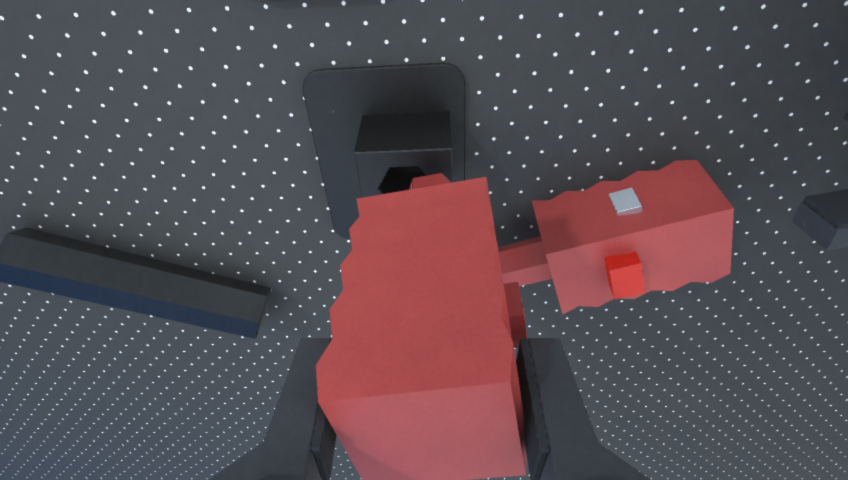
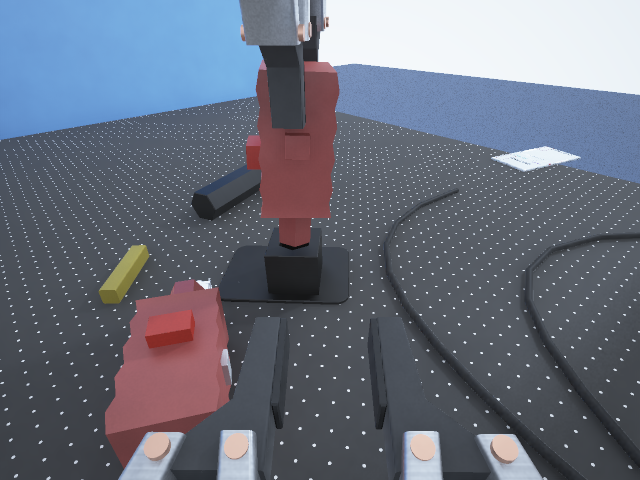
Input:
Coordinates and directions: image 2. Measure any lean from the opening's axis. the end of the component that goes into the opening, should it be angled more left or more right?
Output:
right

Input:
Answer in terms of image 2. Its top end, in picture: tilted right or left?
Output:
right

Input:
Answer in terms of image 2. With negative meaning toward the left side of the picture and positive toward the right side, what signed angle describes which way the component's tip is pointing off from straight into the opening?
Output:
-4°

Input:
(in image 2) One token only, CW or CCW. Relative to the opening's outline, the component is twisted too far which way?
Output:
CCW

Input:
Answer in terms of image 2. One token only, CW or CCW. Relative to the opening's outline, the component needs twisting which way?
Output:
CW

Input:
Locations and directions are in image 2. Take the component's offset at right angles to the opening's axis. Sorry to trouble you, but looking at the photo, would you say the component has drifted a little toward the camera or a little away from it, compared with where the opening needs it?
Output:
toward

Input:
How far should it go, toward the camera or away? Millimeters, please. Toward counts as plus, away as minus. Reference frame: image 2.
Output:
-8.9 mm
